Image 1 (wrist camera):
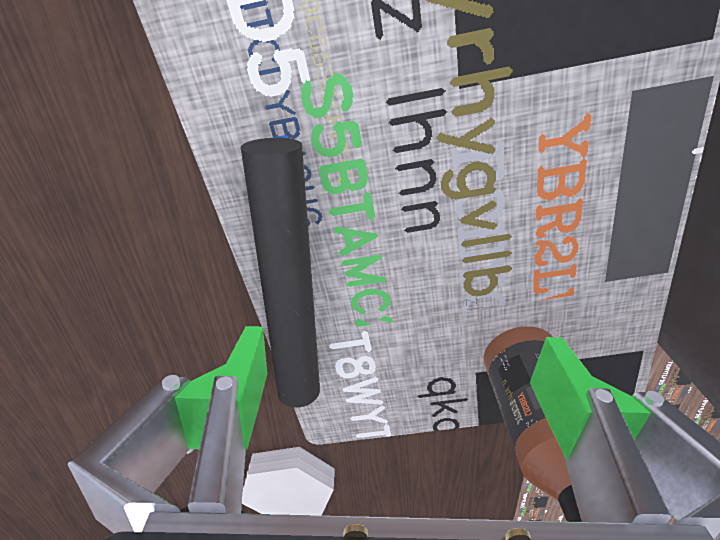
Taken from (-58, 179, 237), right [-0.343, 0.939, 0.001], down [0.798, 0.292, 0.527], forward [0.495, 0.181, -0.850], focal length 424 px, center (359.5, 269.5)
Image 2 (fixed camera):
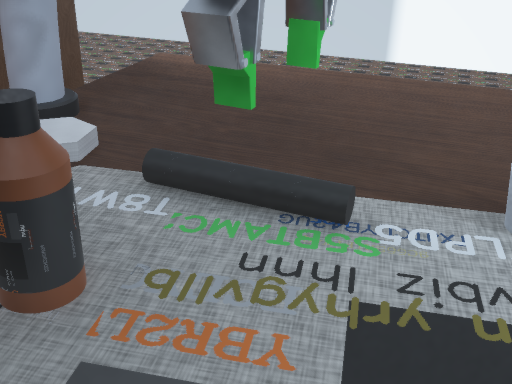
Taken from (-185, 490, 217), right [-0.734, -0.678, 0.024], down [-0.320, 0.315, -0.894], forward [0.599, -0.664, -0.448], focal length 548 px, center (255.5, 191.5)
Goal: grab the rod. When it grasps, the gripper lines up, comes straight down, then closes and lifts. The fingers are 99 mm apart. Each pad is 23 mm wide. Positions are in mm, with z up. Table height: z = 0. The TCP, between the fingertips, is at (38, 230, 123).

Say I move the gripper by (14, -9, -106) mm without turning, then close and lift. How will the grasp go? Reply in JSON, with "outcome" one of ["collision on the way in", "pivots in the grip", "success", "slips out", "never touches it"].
{"outcome": "collision on the way in"}

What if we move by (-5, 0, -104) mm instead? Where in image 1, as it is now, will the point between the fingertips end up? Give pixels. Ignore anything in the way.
(389, 221)

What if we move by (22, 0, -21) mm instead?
(377, 358)

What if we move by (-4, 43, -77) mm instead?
(468, 269)

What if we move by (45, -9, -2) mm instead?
(340, 423)

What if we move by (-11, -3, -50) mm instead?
(395, 259)

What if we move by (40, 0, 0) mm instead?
(363, 425)

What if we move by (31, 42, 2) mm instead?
(468, 437)

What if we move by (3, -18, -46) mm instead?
(354, 279)
